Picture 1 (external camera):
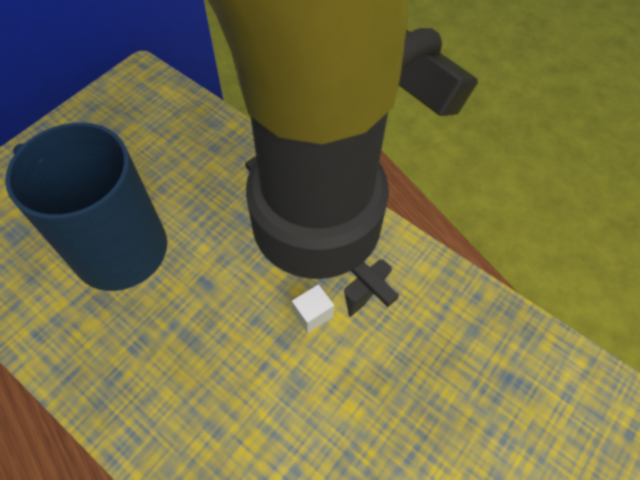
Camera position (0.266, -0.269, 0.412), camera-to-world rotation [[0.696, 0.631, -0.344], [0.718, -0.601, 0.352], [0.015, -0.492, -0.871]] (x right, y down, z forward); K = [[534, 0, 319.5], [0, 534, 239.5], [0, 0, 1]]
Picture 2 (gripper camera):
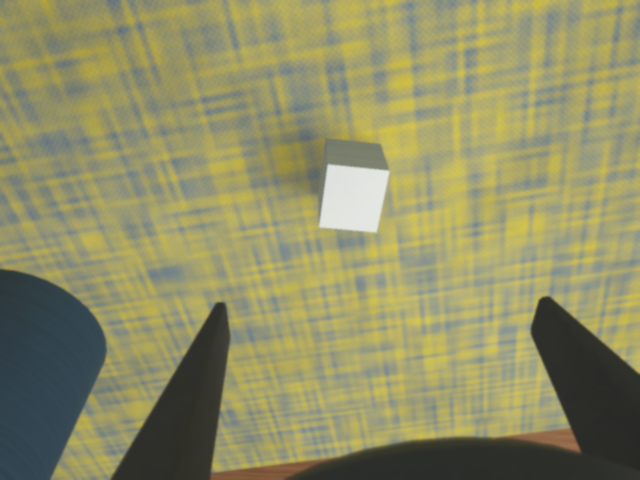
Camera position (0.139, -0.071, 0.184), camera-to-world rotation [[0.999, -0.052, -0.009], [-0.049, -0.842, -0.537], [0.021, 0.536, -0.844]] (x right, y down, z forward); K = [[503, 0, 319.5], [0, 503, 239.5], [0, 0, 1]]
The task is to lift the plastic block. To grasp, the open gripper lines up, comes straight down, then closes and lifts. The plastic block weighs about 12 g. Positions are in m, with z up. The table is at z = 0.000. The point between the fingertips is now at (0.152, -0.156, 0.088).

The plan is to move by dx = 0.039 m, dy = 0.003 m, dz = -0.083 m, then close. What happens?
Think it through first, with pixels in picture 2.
Open fingertips: (357, 165) and (555, 162)
Their height above the table: 0.006 m
Way in: a finger hits the plastic block at (361, 175).
Answer: A finger hits the plastic block on the way in.
